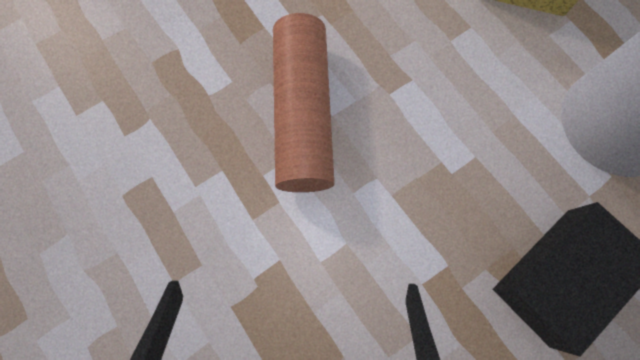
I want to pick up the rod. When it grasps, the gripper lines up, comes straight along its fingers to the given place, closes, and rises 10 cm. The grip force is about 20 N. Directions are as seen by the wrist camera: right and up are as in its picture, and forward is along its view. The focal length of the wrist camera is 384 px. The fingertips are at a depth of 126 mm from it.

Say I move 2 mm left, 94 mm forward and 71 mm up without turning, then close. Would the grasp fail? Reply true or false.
true
